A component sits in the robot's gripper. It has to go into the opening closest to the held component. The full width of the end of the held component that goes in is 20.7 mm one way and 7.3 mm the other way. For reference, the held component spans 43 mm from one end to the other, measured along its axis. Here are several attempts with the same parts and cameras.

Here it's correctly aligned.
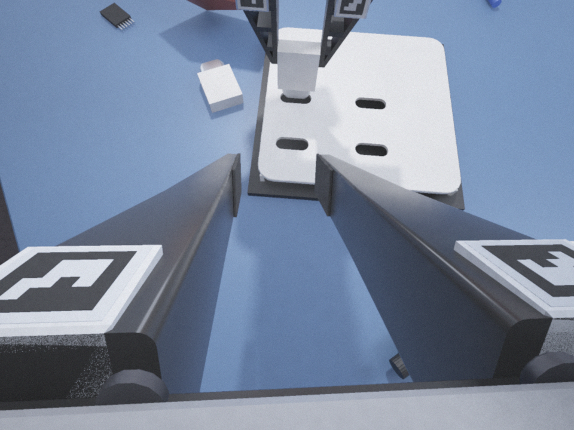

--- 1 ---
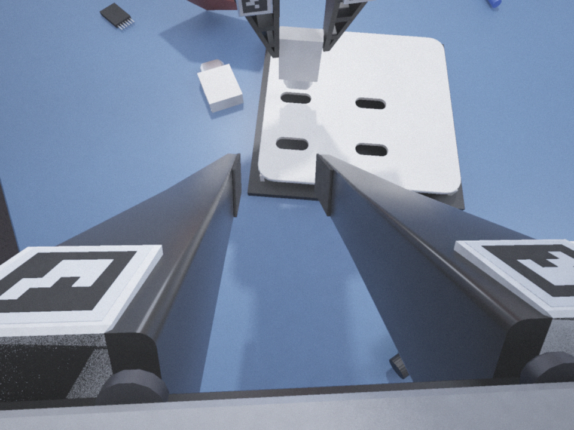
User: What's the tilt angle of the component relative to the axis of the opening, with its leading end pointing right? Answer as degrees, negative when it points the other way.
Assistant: 0.1

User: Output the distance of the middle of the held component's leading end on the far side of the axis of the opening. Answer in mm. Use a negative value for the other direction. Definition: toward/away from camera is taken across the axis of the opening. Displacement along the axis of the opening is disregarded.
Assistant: -0.1

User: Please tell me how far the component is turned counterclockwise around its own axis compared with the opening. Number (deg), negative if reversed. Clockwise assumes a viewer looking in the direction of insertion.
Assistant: 0.0

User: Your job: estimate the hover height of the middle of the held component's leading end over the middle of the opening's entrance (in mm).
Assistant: 12.6

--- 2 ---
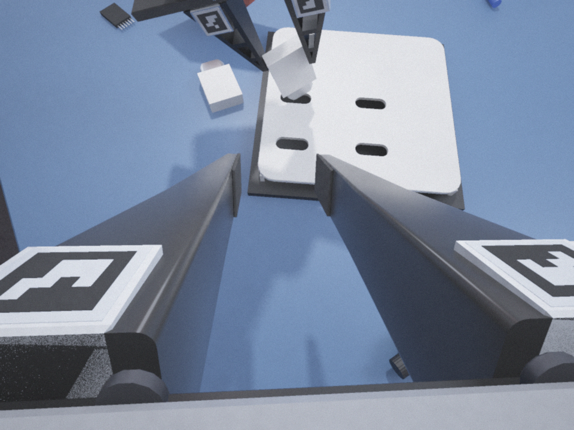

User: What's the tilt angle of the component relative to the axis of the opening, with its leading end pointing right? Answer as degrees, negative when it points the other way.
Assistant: 17.8

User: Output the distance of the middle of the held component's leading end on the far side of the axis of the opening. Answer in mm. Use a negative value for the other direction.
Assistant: 0.5

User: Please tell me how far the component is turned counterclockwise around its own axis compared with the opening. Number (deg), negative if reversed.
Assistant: 27.0

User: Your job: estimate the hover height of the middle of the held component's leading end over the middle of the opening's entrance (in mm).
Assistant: 5.4

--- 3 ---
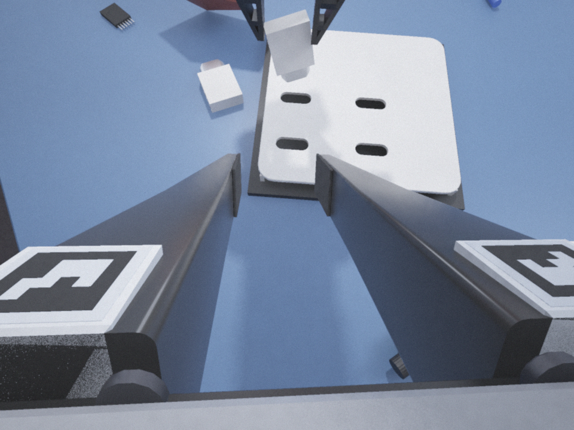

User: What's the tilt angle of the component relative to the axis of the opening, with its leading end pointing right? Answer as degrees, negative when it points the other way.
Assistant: 11.0

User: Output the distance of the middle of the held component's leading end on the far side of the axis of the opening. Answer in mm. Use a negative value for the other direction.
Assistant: 3.9

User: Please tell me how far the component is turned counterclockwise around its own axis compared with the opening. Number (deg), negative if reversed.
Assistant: 17.0

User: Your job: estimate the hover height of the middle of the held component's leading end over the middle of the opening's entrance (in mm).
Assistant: 17.1

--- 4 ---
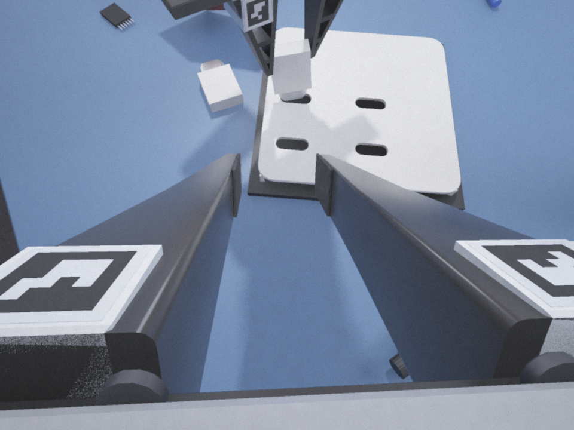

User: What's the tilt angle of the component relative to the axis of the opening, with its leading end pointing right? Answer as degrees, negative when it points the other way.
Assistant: 6.4

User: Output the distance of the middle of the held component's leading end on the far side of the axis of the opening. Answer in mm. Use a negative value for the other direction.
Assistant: -0.8

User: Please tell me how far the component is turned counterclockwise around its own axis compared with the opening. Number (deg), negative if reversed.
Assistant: 11.8

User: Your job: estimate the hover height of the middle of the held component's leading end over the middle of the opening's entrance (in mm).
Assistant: 2.4

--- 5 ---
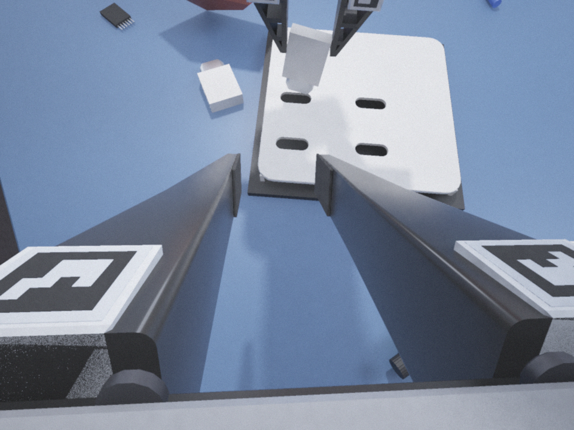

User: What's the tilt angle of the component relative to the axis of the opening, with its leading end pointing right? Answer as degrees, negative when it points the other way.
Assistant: -7.6

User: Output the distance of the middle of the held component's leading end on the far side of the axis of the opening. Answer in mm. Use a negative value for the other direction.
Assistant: 1.9

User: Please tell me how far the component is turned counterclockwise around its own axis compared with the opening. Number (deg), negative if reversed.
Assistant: -8.4

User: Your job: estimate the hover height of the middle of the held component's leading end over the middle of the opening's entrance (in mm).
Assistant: 7.2

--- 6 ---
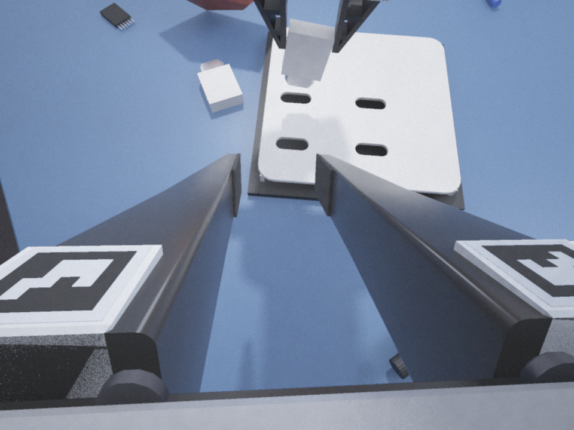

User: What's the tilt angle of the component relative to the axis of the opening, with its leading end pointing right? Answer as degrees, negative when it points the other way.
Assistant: -7.9

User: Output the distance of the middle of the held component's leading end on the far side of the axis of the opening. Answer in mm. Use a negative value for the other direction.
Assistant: -4.3

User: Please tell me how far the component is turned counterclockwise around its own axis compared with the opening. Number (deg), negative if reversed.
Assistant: 0.0

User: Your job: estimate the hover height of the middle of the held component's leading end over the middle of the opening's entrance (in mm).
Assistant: 19.6

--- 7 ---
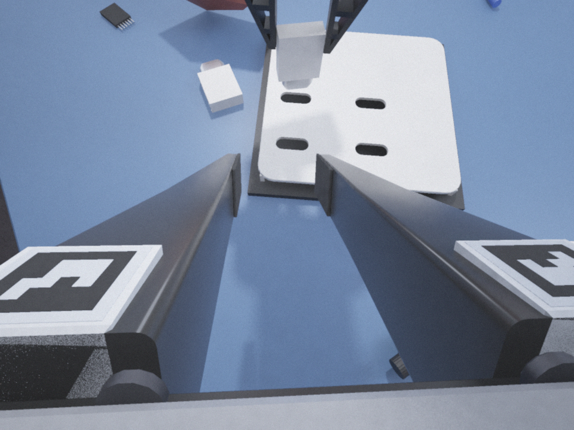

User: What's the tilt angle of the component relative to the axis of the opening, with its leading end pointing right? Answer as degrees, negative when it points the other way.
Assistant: -0.5

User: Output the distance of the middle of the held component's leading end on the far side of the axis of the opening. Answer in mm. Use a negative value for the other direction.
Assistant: -9.1

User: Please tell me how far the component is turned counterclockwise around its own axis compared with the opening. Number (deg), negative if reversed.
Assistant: 13.2

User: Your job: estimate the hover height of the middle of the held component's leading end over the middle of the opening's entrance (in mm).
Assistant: 22.9
